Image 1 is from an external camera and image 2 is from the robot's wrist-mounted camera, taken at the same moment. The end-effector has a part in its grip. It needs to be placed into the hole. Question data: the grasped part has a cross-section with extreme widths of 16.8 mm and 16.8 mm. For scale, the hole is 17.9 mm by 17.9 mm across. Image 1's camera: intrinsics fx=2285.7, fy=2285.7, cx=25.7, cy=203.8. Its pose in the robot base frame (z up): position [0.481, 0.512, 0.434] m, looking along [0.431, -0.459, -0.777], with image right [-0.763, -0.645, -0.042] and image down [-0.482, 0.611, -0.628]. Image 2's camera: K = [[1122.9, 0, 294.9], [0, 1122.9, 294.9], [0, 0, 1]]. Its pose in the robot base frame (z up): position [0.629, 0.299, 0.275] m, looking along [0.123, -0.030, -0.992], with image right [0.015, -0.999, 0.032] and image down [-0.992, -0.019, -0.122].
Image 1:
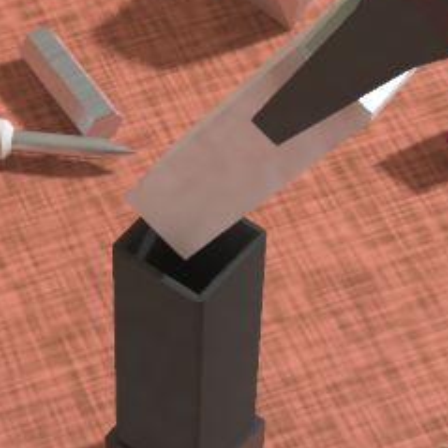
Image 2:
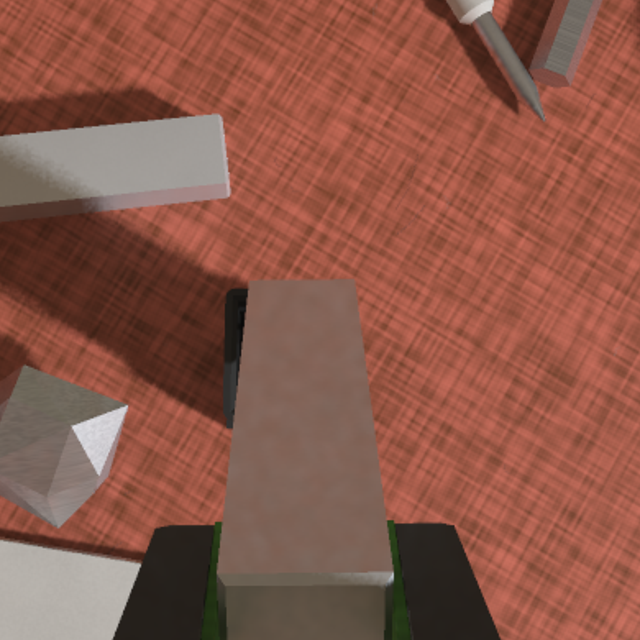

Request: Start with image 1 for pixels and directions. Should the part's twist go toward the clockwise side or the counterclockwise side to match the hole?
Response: clockwise

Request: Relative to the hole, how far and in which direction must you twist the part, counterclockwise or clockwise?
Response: Twist it 2° clockwise.

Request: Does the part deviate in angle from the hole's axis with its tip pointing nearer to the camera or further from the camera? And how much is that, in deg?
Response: further, 19°

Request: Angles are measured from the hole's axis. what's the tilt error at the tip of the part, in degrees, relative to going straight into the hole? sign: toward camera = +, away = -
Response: -19°

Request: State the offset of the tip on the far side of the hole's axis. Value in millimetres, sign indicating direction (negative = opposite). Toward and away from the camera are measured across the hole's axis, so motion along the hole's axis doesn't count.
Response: 4

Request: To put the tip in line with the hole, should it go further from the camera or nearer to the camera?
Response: nearer

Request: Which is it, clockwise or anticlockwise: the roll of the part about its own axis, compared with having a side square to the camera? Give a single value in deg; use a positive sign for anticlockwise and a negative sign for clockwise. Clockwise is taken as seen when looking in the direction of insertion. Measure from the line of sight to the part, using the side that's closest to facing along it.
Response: 7
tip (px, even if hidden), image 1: (178, 201)
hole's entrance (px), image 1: (189, 239)
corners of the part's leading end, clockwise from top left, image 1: (173, 149), (229, 203), (183, 255), (126, 199)
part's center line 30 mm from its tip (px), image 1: (241, 150)
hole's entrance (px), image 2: (290, 354)
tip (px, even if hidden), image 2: (302, 326)
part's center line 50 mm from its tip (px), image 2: (304, 489)
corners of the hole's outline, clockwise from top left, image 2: (237, 300), (343, 302), (342, 409), (235, 407)
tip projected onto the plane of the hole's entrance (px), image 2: (300, 329)
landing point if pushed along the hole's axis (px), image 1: (177, 223)

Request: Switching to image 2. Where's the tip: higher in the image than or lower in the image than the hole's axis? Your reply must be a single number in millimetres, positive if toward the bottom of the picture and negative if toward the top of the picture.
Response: -4
